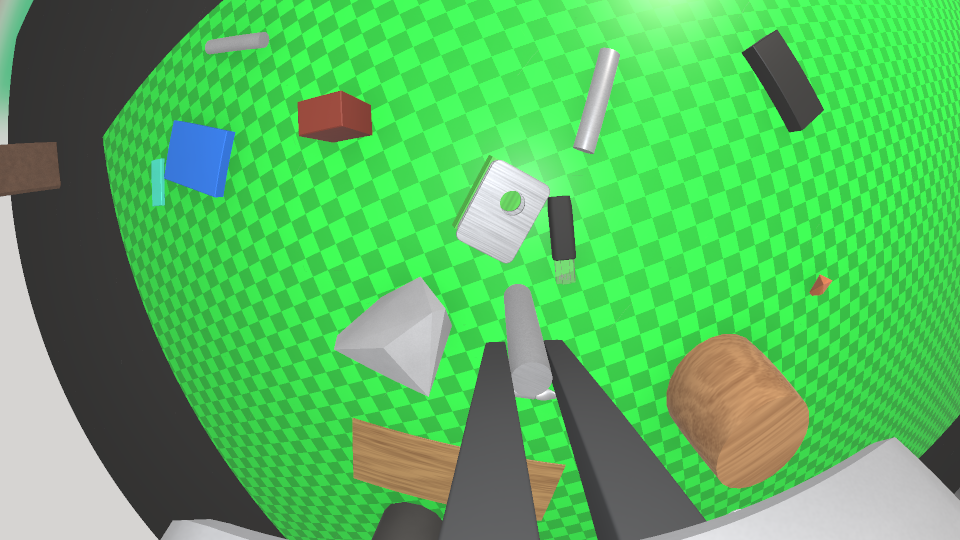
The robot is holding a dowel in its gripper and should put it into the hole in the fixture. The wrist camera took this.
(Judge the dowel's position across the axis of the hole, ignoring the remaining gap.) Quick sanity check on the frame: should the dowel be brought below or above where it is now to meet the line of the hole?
Above

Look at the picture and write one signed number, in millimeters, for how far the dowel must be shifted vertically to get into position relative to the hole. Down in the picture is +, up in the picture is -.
-39.6 mm

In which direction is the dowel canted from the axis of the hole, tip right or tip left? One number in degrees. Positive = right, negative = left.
3

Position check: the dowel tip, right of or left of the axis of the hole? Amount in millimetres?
left, 0.3 mm
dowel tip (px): (517, 296)
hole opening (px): (512, 203)
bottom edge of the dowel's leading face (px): (517, 309)
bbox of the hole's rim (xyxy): [500, 190, 524, 215]
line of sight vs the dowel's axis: 23°
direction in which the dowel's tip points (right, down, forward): [0.03, -0.31, 0.95]

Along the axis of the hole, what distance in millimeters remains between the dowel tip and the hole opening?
Unclear from nearly end-on: about 18 to 39 mm. A side view would help.
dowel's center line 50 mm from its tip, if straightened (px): (533, 348)
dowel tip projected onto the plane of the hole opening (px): (510, 274)
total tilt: 3°
